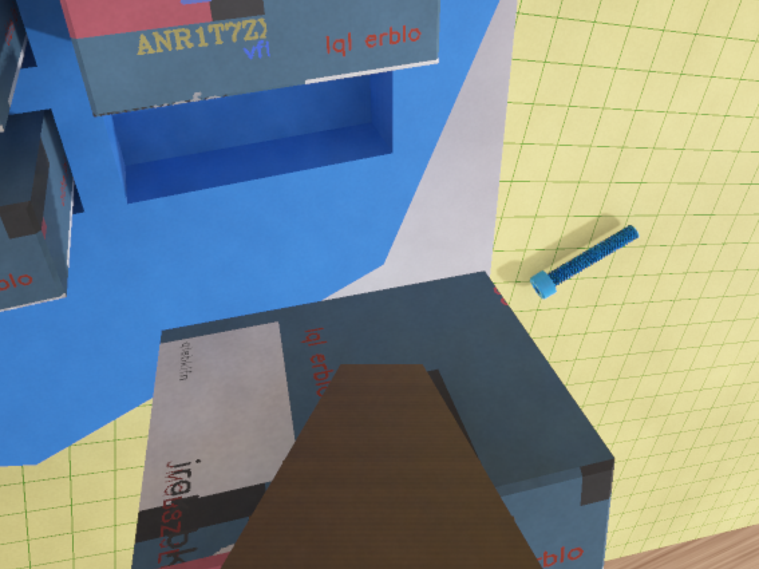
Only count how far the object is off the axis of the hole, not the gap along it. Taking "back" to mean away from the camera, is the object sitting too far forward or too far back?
too far back
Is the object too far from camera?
Yes
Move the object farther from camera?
No
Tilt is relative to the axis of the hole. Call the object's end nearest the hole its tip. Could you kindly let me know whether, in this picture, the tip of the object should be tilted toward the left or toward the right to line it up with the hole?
The tip should be tilted toward the left.
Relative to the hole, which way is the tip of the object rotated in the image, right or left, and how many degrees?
Right, 4 degrees
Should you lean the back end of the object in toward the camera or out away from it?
away
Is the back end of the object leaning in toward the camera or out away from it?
toward
